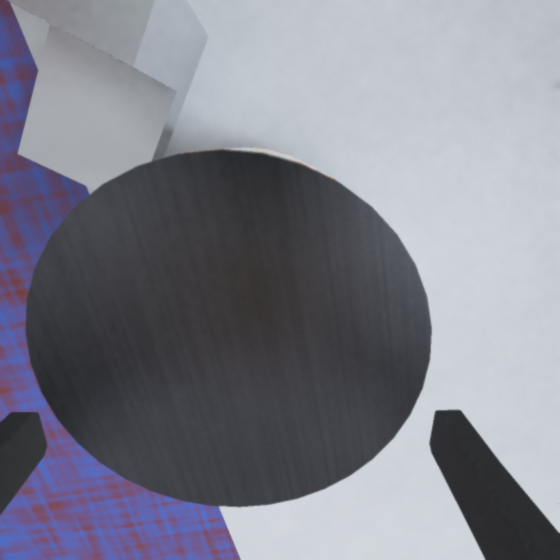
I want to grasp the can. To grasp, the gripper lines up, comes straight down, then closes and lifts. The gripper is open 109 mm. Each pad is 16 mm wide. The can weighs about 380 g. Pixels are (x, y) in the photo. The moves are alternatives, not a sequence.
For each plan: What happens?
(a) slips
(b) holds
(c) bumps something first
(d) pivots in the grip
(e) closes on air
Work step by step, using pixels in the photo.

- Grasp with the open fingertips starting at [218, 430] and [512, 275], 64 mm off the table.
Way in: clear.
The fingers overlap it by 46 mm from their tips.
They meet a corner or a slope.
That's too steep for friction to hold.
Answer: a

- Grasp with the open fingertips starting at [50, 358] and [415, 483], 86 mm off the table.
Way in: clear.
The fingers overlap it by 24 mm from their tips.
They meet a corner or a slope.
That's too steep for friction to hold.
Answer: a

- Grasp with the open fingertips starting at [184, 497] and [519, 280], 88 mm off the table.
Way in: clear.
The fingers overlap it by 22 mm from their tips.
They meet a corner or a slope.
That's too steep for friction to hold.
Answer: a

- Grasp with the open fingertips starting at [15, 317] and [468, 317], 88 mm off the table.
Way in: clear.
The fingers overlap it by 22 mm from their tips.
Width at the pads: 73 mm
Once gripped, the pads press on it head-on.
Weight: about 380 g
Center of mass: [250, 268], 2 mm horizontally from the middle of where it's gripped
The pads can hold that.
Answer: b

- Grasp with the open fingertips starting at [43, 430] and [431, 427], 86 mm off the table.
Way in: clear.
The fingers overlap it by 24 mm from their tips.
They meet a corner or a slope.
That's too steep for friction to hold.
Answer: a
